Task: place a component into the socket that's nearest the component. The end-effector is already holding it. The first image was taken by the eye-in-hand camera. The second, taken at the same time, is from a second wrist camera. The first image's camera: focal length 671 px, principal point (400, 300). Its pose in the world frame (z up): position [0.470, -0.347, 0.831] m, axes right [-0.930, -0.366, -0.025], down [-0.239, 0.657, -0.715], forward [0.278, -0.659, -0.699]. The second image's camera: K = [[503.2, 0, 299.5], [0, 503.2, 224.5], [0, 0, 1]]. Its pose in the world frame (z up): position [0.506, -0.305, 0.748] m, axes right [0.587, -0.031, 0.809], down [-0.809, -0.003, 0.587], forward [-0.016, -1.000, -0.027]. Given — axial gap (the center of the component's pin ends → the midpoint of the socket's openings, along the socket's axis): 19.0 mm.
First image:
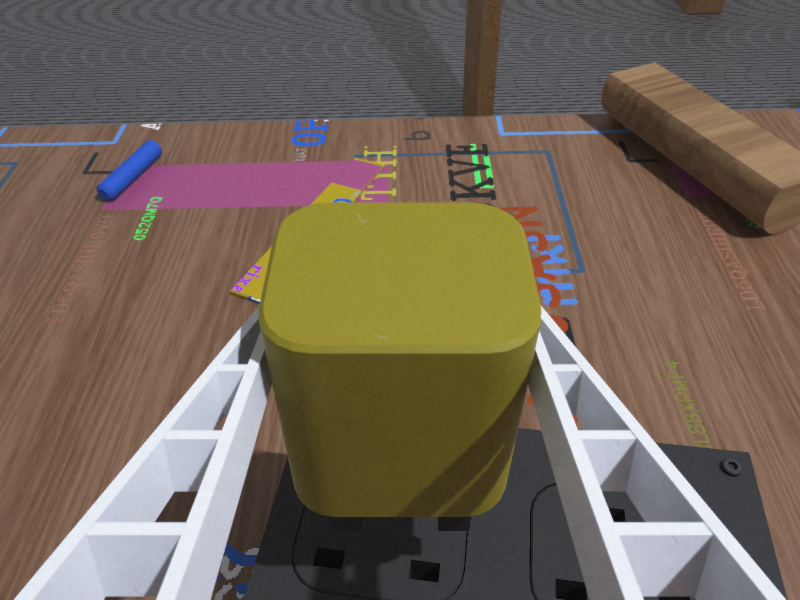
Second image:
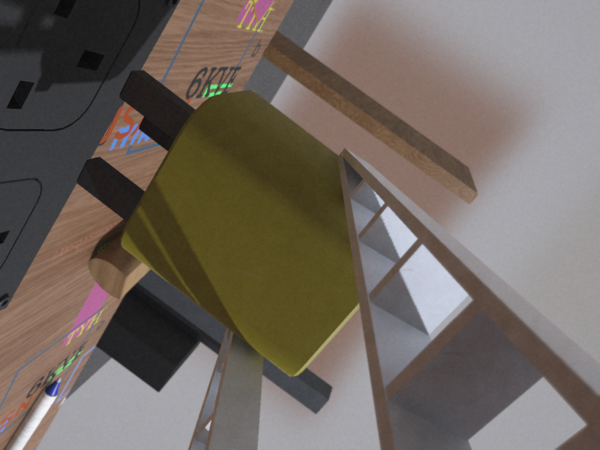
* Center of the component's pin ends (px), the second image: (132, 122)
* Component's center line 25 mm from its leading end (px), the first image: (400, 414)
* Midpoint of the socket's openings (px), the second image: (71, 56)
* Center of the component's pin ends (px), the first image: (400, 482)
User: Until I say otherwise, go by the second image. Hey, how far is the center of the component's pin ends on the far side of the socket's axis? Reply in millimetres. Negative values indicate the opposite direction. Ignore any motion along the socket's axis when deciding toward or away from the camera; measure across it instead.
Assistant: 2
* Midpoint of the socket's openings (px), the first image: (383, 525)
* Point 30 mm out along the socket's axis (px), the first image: (377, 455)
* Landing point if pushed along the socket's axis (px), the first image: (402, 524)
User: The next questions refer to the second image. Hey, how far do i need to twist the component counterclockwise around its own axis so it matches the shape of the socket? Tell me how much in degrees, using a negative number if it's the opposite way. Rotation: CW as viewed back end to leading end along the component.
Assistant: -8
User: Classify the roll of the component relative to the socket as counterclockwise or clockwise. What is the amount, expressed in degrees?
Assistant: 8° counterclockwise
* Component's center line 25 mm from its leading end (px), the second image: (220, 189)
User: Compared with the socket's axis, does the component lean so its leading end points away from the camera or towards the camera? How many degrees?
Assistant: 0°
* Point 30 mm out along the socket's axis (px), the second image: (179, 134)
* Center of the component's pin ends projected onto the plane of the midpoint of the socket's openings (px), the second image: (65, 73)
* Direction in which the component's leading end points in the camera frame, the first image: [0.00, 0.71, 0.70]
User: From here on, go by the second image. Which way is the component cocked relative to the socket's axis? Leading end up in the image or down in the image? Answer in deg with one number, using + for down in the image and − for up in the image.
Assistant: -1
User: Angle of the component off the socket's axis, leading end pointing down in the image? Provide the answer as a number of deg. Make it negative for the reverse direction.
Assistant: -1
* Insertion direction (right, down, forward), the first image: [0.03, 0.71, 0.70]
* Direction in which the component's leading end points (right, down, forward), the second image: [-0.79, -0.61, 0.02]
